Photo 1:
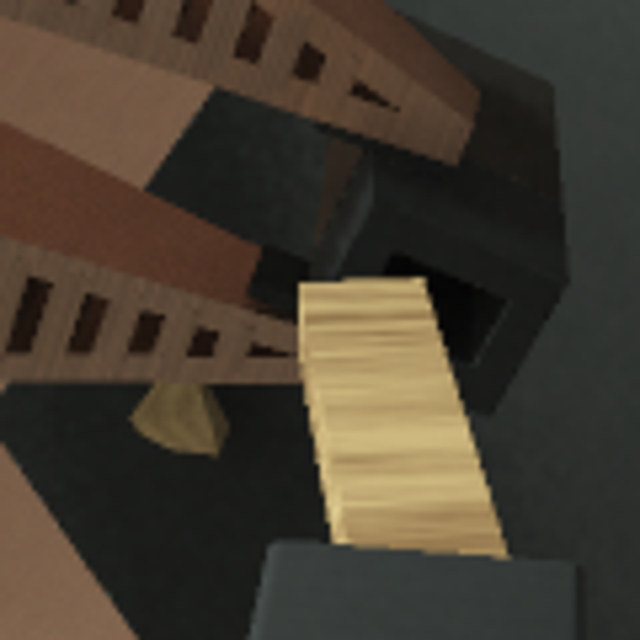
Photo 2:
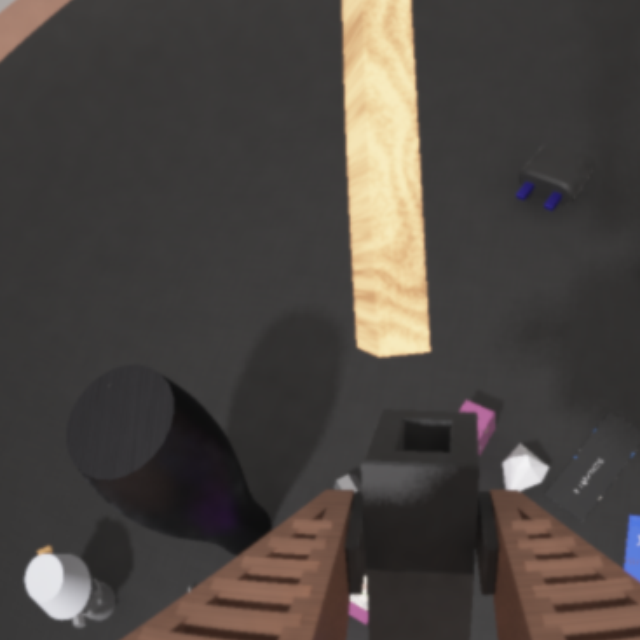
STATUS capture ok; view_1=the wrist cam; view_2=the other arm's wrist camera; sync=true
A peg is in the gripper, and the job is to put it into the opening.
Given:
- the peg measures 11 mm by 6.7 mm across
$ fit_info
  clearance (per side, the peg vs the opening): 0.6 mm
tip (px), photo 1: [359, 315]
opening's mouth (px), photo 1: [433, 310]
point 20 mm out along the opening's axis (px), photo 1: [429, 411]
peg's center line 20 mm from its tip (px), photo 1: [386, 424]
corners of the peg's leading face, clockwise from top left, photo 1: [297, 283], [422, 278], [420, 347], [298, 352]
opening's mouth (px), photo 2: [425, 434]
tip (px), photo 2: [391, 349]
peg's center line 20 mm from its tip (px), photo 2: [383, 199]
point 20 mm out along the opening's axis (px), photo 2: [426, 308]
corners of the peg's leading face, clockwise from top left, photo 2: [357, 346], [402, 342], [429, 351], [378, 356]
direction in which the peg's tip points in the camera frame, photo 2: [0.05, 1.00, 0.02]
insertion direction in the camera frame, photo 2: [-0.01, 0.99, 0.16]
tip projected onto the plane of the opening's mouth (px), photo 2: [392, 458]
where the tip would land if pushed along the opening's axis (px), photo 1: [367, 239]
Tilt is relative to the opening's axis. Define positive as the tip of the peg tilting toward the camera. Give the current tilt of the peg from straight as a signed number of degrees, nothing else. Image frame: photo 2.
8
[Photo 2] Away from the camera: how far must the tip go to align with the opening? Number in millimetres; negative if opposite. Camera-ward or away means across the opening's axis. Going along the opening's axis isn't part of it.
8.5
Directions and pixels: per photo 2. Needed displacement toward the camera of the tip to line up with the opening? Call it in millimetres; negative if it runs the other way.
-8.5
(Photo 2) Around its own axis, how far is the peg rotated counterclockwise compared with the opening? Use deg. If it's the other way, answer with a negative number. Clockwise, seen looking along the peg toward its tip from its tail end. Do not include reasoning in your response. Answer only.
24
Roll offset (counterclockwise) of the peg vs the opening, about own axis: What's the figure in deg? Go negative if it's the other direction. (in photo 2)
24
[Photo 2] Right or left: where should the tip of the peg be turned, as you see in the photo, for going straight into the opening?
left
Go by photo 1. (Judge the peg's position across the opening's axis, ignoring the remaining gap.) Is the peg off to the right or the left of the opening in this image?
The left
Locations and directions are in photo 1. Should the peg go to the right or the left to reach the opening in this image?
The right
